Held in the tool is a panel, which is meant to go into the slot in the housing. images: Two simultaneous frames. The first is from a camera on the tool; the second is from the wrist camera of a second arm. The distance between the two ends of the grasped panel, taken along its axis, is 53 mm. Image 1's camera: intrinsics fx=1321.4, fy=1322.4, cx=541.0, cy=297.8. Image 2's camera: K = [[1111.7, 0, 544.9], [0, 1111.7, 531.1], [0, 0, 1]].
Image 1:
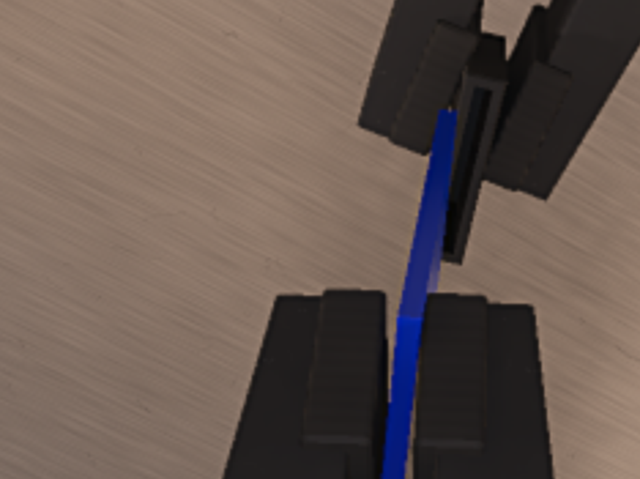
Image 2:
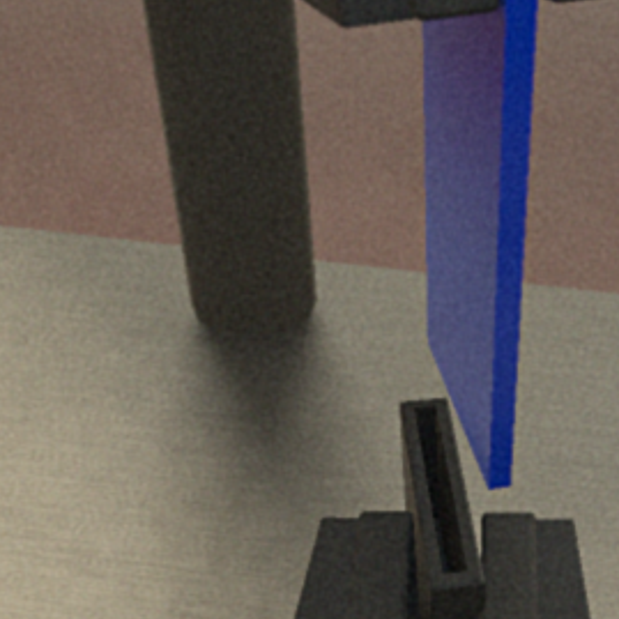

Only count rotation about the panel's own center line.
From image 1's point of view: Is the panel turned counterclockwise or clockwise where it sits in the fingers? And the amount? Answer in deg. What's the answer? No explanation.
clockwise, 4°
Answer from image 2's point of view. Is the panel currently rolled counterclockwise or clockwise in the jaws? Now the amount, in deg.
clockwise, 4°
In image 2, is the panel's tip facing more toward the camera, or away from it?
away
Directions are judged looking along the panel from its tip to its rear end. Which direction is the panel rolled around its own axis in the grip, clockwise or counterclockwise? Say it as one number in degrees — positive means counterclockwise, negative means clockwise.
4
